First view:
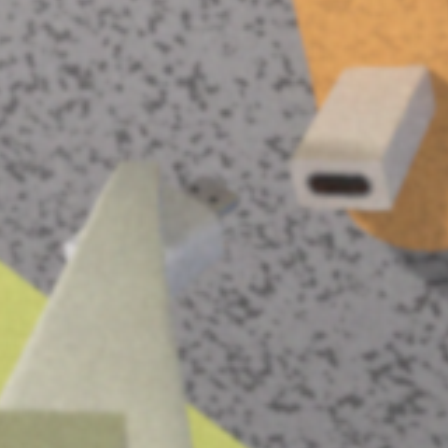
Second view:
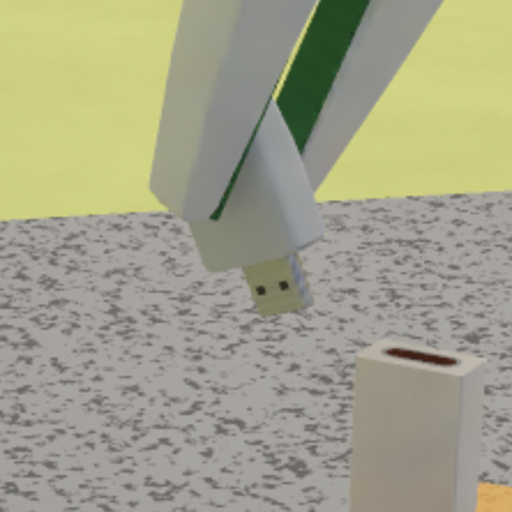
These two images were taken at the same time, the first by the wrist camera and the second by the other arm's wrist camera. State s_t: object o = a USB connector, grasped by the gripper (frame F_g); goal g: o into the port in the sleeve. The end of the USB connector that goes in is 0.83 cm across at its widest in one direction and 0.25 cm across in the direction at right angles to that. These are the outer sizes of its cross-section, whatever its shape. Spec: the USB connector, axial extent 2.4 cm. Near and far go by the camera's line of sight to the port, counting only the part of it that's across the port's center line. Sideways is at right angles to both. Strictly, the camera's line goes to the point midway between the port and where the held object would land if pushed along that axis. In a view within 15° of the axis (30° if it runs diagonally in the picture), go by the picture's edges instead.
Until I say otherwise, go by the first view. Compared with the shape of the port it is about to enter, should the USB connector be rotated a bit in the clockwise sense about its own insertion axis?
No
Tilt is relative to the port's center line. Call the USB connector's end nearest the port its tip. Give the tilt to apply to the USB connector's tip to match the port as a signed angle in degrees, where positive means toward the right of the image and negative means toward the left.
-17.0°
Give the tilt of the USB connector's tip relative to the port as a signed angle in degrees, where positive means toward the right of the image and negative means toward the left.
+17.0°
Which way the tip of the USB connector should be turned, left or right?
It should be turned to the left.
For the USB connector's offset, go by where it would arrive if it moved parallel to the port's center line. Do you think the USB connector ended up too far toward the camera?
No
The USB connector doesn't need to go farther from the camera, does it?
No, it doesn't.
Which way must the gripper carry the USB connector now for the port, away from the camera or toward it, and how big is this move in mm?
Toward the camera, 10 mm.
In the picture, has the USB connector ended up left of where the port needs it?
Yes
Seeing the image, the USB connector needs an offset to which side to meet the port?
The right
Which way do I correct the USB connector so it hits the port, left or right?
right
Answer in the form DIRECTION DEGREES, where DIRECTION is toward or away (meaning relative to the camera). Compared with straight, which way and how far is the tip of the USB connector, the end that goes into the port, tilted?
toward 16.5
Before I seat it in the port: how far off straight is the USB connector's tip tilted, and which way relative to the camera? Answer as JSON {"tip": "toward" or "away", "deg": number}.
{"tip": "toward", "deg": 16.5}
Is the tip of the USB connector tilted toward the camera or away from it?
toward
